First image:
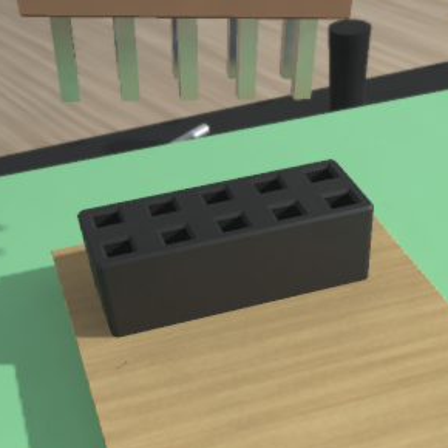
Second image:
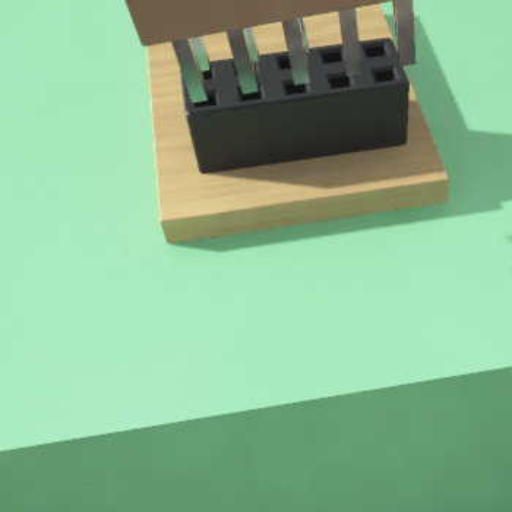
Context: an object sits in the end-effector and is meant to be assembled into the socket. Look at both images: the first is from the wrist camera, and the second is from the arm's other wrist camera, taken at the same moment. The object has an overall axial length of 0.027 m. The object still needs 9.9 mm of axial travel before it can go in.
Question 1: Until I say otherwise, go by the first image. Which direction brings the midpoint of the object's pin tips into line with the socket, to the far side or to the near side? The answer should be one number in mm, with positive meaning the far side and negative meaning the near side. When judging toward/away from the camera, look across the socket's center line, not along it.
-15.7

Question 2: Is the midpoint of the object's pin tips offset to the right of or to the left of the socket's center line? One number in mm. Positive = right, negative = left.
-3.7

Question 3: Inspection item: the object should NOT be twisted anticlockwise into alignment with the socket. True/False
False

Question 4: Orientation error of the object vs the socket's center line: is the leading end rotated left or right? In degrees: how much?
Left, 6°

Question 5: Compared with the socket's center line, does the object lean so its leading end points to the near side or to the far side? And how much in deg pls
Near side, 1°
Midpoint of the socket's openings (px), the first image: (223, 207)
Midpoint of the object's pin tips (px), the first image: (185, 86)
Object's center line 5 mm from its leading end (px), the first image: (184, 44)
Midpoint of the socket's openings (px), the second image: (292, 73)
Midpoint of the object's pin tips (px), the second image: (301, 63)
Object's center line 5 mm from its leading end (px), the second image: (294, 28)
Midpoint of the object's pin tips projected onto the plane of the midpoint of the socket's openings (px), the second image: (307, 127)
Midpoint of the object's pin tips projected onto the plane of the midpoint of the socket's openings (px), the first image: (193, 158)
